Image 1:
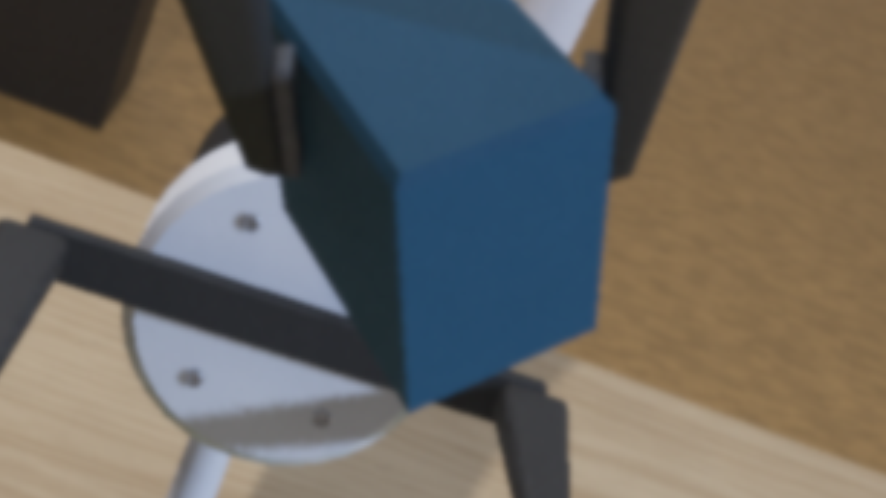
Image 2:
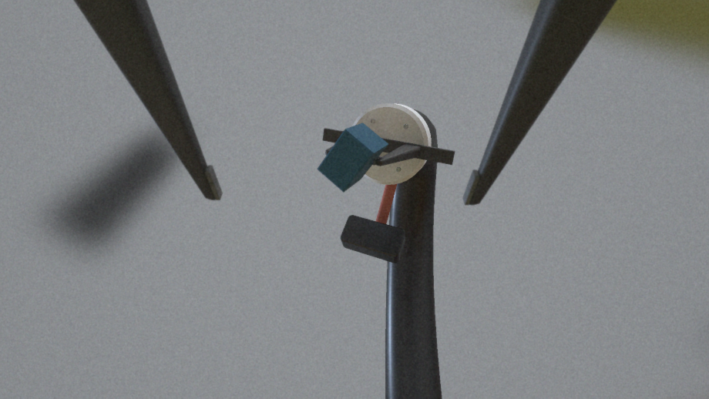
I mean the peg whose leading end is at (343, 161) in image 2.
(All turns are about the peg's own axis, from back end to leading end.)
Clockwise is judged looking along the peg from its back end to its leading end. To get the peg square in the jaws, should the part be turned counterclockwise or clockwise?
Clockwise

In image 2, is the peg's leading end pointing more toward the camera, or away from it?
Toward

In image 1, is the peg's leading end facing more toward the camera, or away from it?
Away

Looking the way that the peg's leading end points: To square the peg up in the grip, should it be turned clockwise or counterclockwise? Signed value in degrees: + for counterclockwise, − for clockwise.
-30

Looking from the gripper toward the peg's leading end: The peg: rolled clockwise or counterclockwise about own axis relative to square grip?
Counterclockwise

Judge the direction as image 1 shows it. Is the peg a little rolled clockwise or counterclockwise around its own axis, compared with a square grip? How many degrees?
30 degrees counterclockwise
